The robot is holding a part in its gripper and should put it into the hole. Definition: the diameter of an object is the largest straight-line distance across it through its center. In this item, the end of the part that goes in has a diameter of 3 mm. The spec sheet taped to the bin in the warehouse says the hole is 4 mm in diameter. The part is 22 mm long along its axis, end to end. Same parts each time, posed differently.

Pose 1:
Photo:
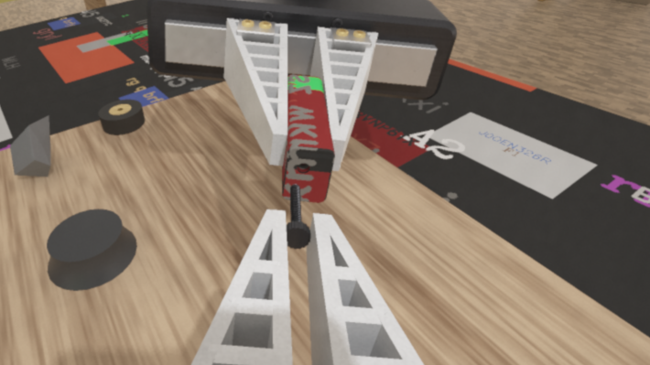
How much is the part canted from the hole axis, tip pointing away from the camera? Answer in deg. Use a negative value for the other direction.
2.6
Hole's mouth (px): (303, 168)

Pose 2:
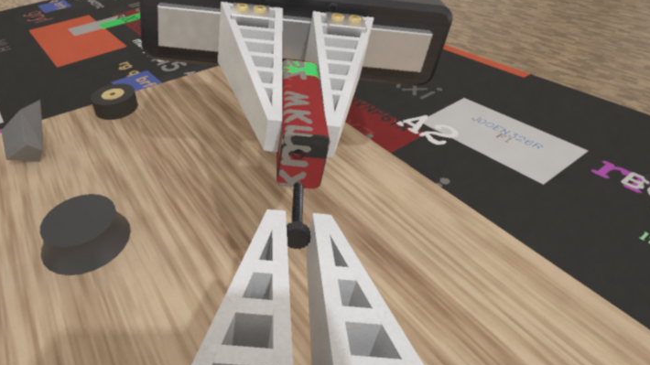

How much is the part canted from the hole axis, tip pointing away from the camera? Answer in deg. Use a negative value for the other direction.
1.8
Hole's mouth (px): (298, 154)

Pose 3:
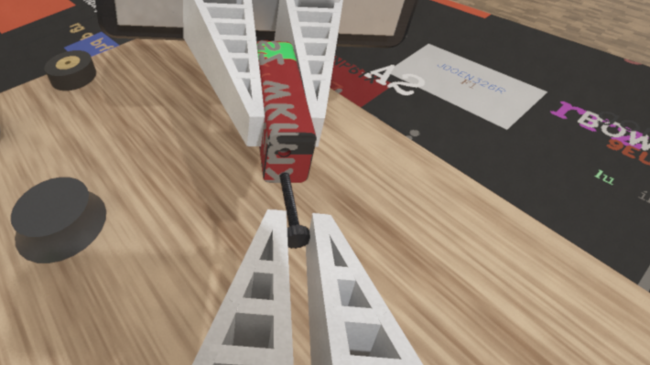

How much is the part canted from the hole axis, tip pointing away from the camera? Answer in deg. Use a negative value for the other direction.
-5.1
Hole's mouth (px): (284, 152)

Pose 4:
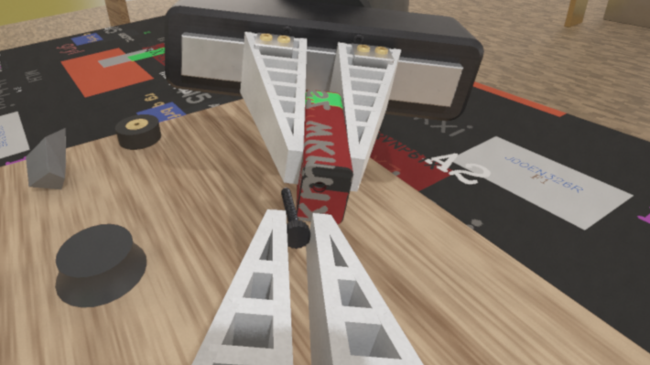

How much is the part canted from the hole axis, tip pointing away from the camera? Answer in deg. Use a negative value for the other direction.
3.8
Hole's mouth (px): (319, 187)

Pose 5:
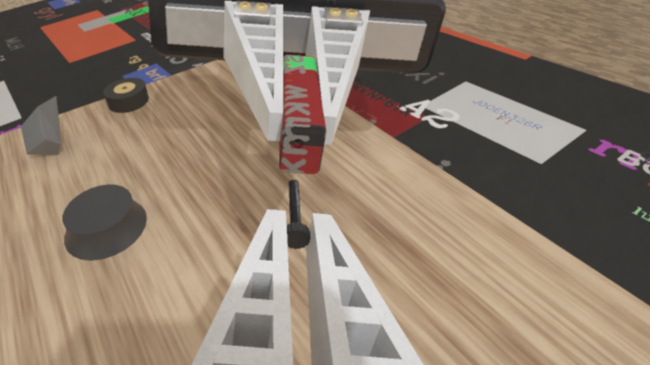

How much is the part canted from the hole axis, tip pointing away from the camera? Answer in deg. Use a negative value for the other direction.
-0.1
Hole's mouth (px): (298, 143)

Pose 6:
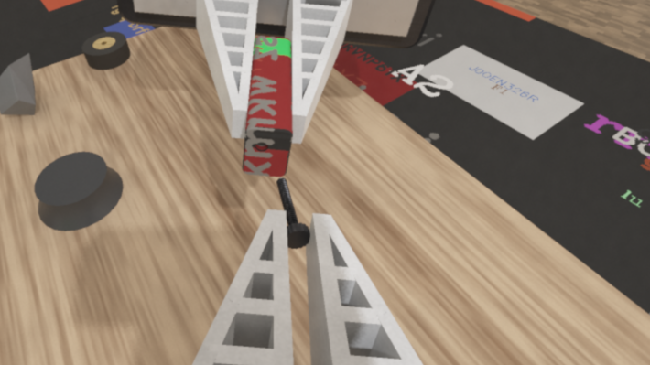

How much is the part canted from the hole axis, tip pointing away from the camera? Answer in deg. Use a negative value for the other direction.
4.9
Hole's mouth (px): (261, 146)

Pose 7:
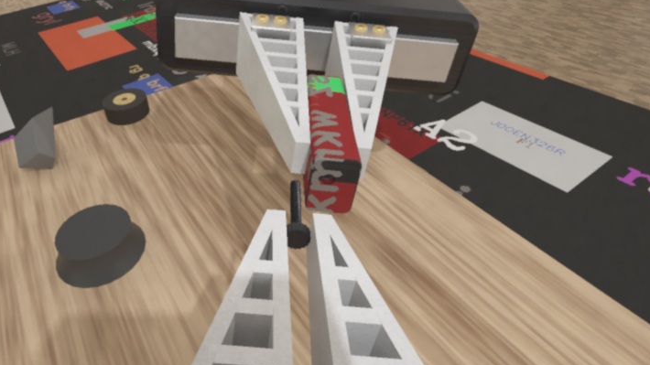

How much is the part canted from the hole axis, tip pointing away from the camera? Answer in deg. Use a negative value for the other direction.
-0.4
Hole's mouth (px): (328, 179)

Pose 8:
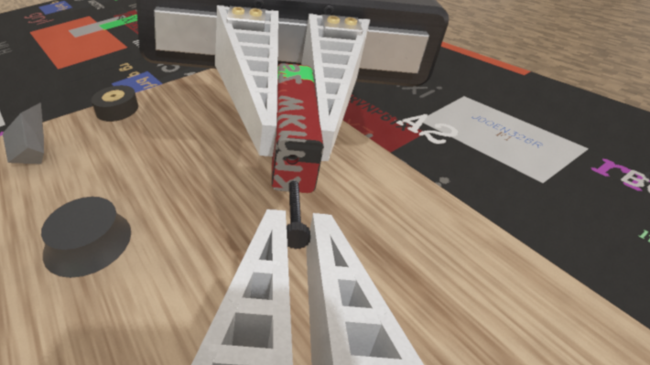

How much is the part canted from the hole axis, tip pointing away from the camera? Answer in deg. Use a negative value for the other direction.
0.0
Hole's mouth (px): (292, 159)
